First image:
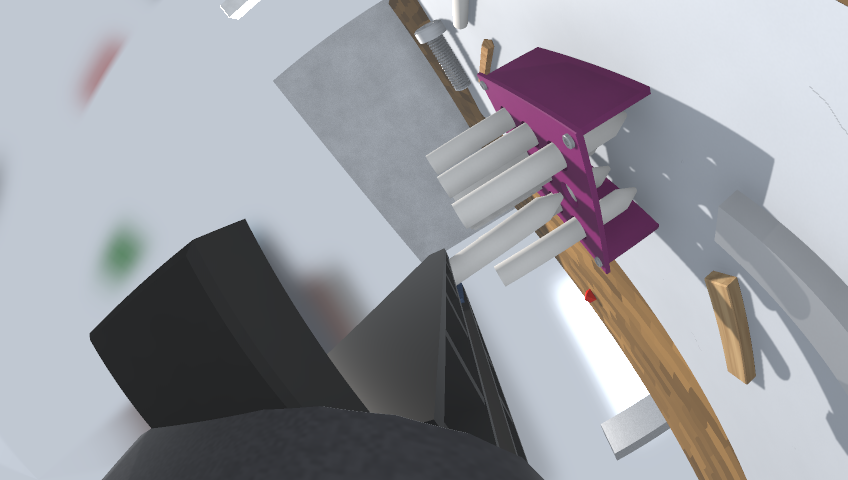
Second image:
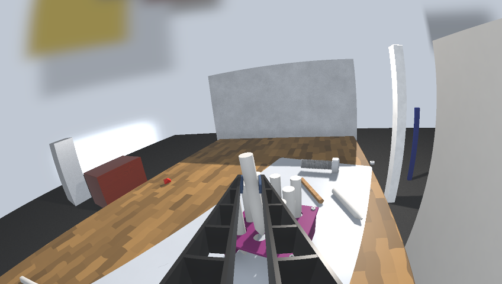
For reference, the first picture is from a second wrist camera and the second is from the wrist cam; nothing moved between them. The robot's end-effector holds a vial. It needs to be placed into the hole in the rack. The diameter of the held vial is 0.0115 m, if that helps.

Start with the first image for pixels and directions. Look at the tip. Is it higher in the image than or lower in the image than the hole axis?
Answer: Higher
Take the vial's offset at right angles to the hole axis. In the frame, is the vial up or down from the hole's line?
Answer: It's up from the line in the frame.
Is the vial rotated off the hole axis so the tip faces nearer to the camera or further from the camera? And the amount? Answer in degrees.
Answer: 1° nearer
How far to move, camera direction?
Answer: 3 mm away from the camera.
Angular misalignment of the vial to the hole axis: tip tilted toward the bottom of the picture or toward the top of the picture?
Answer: Up
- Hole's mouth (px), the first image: (569, 195)
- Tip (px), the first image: (561, 195)
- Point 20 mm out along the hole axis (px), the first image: (532, 218)
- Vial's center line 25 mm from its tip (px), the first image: (516, 228)
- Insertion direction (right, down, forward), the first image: [0.83, -0.52, -0.19]
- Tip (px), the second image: (262, 234)
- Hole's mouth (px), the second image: (259, 236)
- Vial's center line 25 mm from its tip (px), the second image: (258, 215)
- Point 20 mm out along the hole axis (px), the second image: (257, 221)
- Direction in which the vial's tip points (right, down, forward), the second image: [0.18, 0.95, 0.26]
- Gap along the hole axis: 4 mm
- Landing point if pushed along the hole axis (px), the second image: (262, 237)
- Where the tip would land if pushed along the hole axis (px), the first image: (568, 190)
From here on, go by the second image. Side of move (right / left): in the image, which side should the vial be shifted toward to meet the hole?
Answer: Left
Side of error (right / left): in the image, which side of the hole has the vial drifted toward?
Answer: Right
